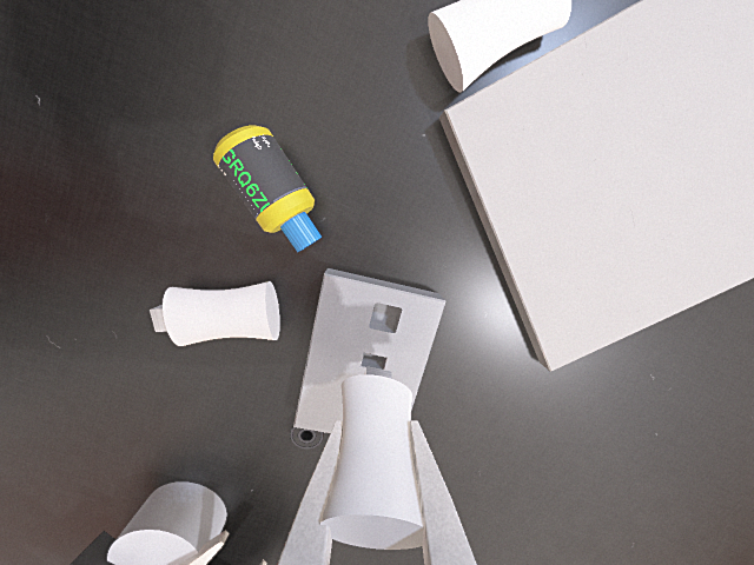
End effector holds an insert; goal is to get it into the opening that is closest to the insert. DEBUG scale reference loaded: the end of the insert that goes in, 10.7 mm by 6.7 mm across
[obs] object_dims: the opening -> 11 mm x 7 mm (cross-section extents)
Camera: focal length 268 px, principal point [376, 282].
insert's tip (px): [376, 374]
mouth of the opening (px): [373, 362]
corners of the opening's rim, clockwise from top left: [364, 353], [386, 357], [383, 370], [360, 366]
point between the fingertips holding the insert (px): [376, 425]
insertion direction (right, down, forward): [-0.04, -0.24, 0.97]
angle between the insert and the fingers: 0.0°
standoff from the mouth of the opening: 14.3 mm
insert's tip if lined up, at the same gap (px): [374, 380]
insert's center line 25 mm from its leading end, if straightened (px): [379, 418]
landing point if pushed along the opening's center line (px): [375, 357]
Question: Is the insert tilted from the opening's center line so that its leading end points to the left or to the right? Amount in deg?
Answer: 2.8° right
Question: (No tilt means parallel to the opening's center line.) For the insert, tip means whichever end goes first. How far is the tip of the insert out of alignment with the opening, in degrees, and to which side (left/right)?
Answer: 2.8 degrees, right
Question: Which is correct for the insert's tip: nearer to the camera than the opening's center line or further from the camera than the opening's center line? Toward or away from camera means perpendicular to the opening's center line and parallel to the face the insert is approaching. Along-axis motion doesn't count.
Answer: nearer
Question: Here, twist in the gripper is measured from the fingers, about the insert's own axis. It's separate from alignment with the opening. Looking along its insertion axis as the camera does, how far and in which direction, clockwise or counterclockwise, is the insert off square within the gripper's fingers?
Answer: It's 15.1° clockwise off square in the fingers.
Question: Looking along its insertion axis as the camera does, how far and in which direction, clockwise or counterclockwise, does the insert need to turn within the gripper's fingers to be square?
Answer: It needs to turn 15.1° counterclockwise in the fingers.
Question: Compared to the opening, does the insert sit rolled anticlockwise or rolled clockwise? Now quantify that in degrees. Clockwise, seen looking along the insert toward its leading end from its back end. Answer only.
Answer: 1.2° clockwise
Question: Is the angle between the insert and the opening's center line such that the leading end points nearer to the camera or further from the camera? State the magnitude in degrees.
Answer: 11.5° nearer
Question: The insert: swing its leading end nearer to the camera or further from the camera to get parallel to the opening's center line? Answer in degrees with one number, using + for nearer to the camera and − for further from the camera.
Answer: -11.5
